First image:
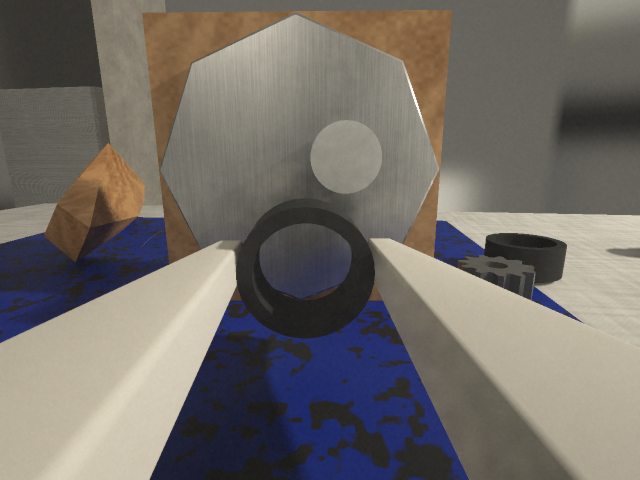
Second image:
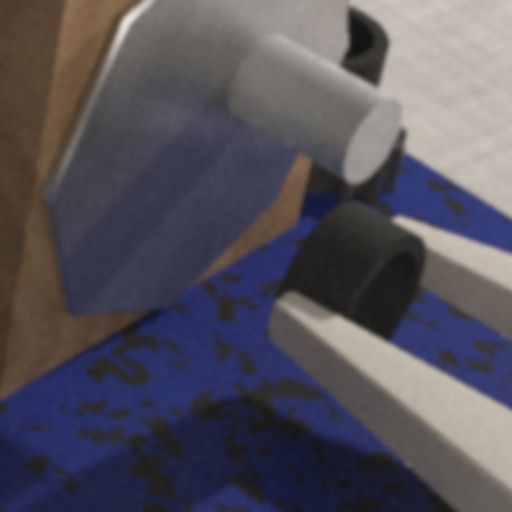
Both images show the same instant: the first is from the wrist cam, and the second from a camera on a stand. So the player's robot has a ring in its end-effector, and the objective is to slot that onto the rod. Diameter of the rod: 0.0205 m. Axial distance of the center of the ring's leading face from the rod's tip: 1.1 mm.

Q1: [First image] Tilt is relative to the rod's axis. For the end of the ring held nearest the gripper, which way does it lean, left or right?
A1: right
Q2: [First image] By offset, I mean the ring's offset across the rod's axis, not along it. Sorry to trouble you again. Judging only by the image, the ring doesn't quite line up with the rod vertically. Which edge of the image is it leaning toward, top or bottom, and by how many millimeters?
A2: Bottom, 29.4 mm
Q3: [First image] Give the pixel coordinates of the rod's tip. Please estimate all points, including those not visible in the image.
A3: [346, 157]
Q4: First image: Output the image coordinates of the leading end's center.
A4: [305, 257]
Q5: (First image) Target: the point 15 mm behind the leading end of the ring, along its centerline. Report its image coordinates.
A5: [305, 274]
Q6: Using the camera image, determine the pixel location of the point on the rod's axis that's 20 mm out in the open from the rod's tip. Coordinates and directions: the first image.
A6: [351, 159]
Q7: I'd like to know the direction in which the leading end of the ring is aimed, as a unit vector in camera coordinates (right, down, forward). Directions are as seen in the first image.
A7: [-0.04, -0.25, 0.97]
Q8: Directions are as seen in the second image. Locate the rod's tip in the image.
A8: [373, 141]
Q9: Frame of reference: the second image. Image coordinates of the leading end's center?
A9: [317, 273]
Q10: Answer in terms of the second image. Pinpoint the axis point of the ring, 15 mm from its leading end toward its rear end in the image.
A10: [375, 306]
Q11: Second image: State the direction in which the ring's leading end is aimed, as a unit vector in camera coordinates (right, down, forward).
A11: [-0.77, -0.44, 0.45]
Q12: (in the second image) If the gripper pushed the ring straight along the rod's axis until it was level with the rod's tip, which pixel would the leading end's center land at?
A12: [313, 271]
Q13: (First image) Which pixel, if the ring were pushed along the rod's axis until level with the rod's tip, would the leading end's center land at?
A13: [305, 256]
